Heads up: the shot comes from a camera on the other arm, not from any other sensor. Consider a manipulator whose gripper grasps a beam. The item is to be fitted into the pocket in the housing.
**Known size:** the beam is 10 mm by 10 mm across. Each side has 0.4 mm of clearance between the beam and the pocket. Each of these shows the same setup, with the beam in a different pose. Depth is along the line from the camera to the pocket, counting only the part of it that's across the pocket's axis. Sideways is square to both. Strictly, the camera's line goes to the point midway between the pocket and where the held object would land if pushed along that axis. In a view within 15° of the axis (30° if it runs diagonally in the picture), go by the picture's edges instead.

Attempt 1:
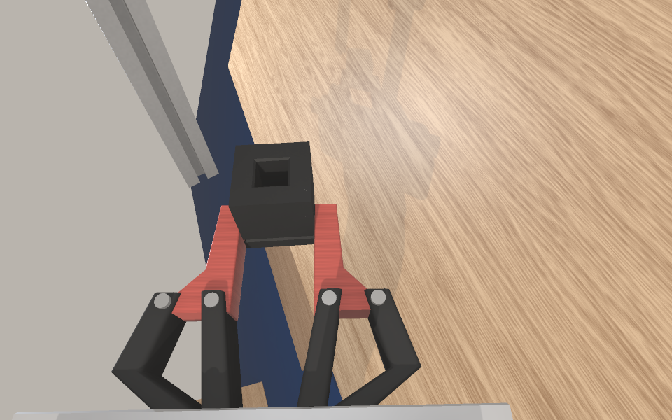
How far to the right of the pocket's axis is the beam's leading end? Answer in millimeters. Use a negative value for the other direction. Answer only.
-21.5

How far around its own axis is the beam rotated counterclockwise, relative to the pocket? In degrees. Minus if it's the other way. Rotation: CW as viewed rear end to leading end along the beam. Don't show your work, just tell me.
30

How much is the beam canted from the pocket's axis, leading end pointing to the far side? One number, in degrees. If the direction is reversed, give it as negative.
0

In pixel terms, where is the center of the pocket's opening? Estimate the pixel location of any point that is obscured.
[271, 171]

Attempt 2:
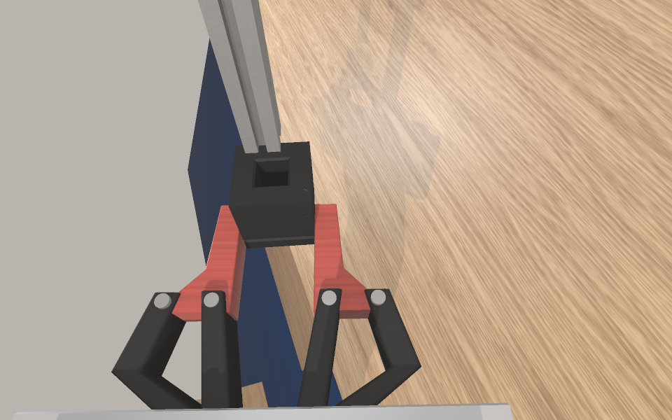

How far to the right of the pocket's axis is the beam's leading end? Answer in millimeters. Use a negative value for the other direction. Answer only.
0.0

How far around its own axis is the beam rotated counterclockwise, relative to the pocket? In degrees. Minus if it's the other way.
0

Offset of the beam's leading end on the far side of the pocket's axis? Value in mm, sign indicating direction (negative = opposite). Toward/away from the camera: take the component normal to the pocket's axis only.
0.0

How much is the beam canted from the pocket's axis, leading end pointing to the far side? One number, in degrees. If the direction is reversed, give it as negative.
0

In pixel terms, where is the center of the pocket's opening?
[271, 171]

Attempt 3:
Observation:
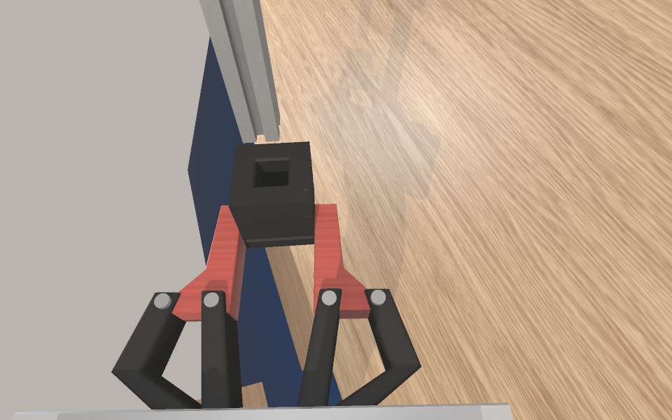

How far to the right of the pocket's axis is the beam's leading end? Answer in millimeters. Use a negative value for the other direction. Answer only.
0.2

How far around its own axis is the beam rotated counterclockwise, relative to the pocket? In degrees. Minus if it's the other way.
0

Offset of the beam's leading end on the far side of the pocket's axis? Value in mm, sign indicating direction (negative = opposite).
-0.2

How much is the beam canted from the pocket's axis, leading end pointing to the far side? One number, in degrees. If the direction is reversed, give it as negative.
0

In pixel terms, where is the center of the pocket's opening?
[271, 171]

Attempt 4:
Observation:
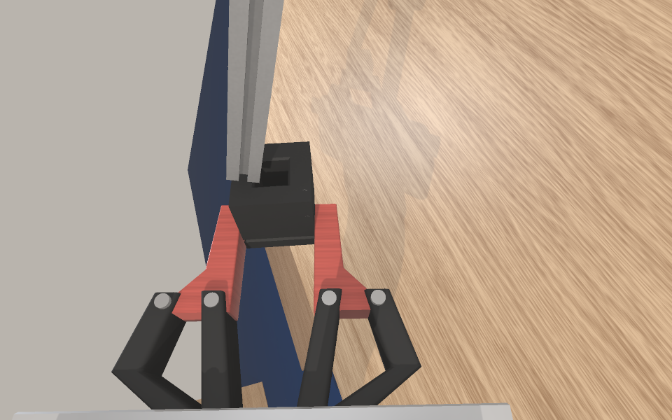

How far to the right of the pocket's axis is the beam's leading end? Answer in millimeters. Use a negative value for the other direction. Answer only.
-8.1

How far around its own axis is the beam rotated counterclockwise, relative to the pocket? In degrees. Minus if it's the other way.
0

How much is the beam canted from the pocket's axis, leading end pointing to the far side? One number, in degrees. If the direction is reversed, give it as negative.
5

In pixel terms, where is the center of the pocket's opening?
[271, 171]

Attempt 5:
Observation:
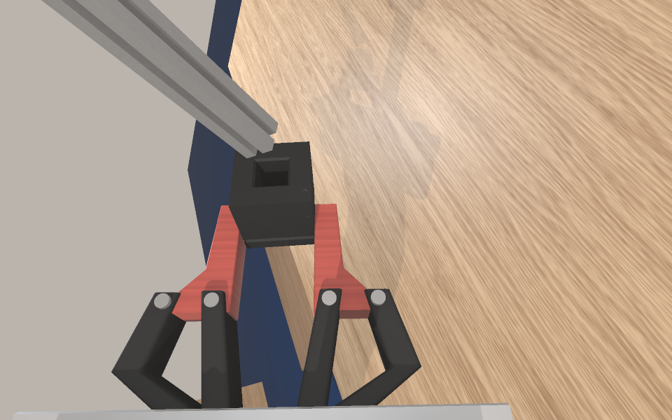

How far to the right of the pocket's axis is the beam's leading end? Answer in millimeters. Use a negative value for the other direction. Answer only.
-0.4

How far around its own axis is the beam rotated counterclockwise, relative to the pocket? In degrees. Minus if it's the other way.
-11

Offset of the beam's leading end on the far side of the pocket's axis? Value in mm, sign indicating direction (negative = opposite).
1.6

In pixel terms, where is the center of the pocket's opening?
[271, 171]

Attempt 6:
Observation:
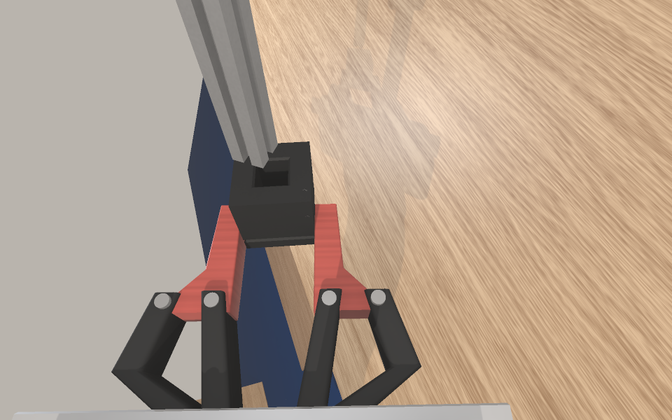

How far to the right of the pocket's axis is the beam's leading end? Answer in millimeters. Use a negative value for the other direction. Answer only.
-3.2

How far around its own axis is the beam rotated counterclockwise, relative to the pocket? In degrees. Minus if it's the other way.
-24

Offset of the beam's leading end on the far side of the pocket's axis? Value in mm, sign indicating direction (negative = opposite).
-0.5

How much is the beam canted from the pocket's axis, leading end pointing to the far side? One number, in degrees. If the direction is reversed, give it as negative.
0

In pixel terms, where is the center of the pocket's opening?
[271, 171]

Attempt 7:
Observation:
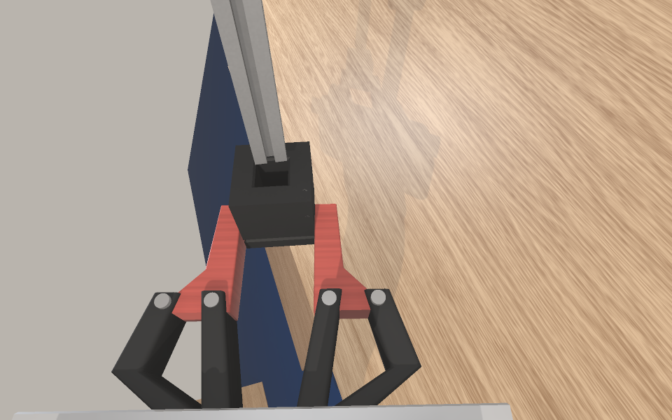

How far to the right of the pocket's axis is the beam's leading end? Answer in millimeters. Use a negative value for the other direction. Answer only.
1.1

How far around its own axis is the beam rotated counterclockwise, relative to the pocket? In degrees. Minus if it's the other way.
6

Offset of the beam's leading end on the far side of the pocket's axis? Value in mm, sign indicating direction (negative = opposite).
4.5

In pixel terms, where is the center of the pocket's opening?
[271, 171]

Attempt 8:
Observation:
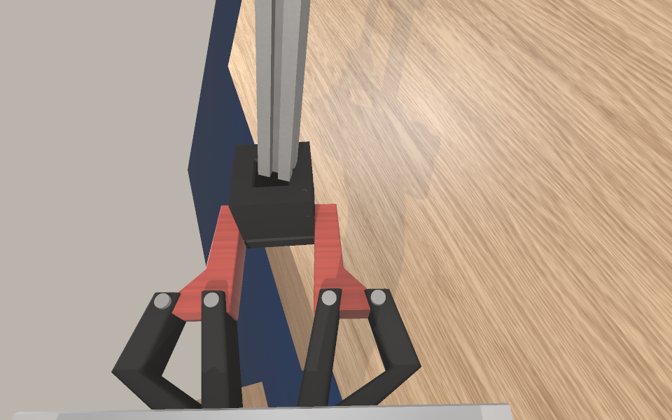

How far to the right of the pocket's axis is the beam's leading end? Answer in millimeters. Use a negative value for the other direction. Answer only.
2.4

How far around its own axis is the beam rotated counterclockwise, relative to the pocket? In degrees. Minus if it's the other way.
-14

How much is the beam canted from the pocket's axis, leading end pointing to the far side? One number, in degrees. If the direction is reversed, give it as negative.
-5

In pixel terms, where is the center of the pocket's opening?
[271, 171]
